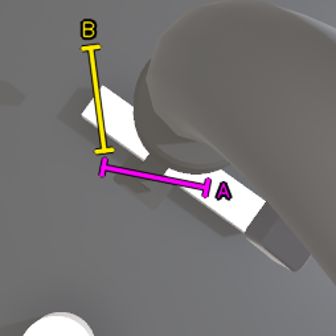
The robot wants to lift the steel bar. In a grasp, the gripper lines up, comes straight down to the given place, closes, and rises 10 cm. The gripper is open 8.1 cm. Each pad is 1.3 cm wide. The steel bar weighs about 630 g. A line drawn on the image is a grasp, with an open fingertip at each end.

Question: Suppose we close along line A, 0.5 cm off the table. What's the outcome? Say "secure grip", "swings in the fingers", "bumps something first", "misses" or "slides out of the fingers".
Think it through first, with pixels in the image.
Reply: Open fingertips: (103, 167) and (206, 187)
Way in: a finger hits the steel bar at (214, 198).
Answer: bumps something first
